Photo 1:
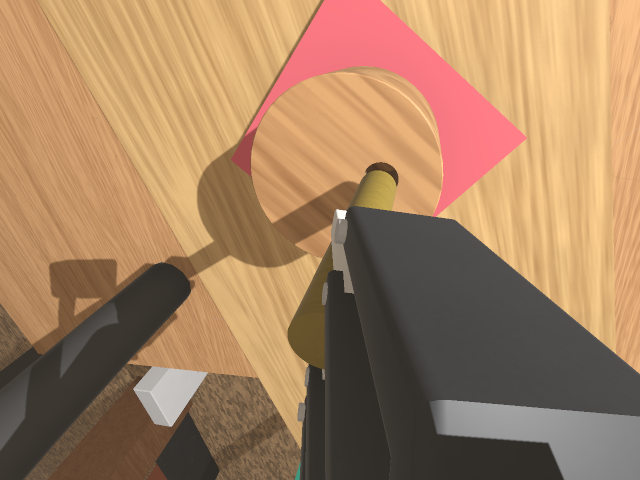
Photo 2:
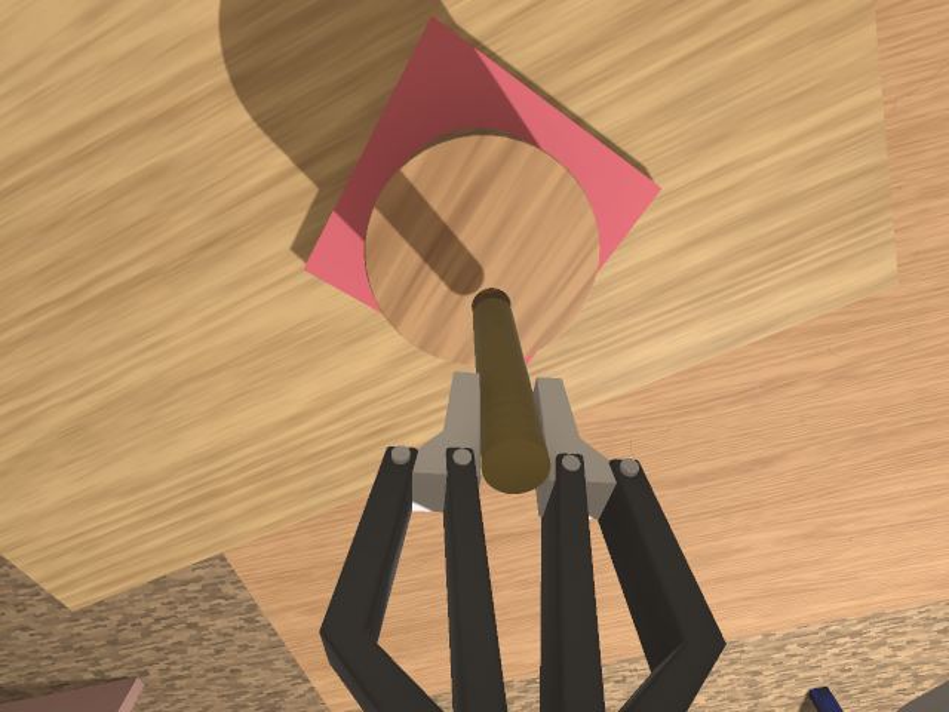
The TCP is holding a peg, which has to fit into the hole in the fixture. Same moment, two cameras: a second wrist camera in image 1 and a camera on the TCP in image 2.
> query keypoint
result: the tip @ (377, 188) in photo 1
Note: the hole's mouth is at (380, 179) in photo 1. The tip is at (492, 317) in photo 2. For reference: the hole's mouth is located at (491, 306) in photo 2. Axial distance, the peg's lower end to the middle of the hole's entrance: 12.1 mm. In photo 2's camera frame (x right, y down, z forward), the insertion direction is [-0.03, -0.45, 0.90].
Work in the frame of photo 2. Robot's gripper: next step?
It's lined up and straight, so slide it straight in.
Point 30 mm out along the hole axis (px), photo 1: (372, 202)
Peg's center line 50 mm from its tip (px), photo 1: (359, 238)
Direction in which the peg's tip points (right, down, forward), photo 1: [0.26, -0.48, 0.84]
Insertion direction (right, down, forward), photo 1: [0.26, -0.48, 0.84]
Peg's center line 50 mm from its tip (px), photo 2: (501, 373)
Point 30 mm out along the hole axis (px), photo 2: (495, 334)
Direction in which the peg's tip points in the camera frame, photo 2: [-0.03, -0.45, 0.90]
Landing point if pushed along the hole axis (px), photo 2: (491, 307)
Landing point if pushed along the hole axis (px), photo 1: (380, 179)
